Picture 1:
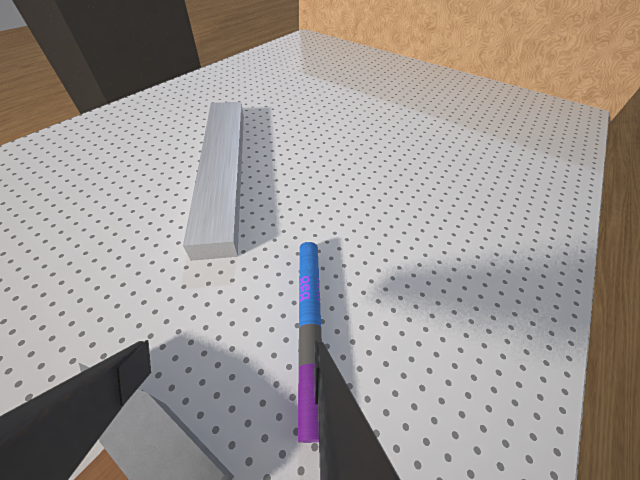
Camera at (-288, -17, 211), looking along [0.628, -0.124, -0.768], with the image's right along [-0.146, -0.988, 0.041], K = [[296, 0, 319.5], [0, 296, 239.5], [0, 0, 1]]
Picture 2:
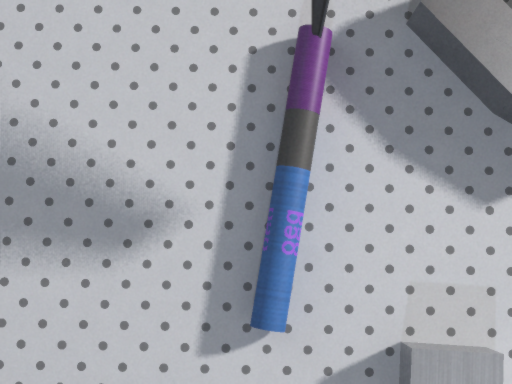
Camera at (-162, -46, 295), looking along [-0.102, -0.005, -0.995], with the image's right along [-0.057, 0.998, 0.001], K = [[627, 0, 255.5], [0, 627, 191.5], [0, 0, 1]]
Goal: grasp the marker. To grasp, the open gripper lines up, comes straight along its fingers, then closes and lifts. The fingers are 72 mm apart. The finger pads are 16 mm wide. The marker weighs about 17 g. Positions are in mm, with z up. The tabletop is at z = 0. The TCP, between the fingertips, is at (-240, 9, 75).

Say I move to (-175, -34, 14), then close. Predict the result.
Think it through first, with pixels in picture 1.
Open fingertips: (261, 289) and (357, 290)
Their height above the table: 14 mm
Way in: clear.
The fingers overlap it by 12 mm from their tips.
Width at the pads: 15 mm
Once gripped, the pads press on it about 5° from head-on.
Weight: about 17 g
Center of mass: (310, 324)
The pads can hold that.
Answer: It's held firmly, and lifts cleanly.

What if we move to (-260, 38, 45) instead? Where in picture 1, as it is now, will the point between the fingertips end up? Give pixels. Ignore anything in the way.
(179, 431)
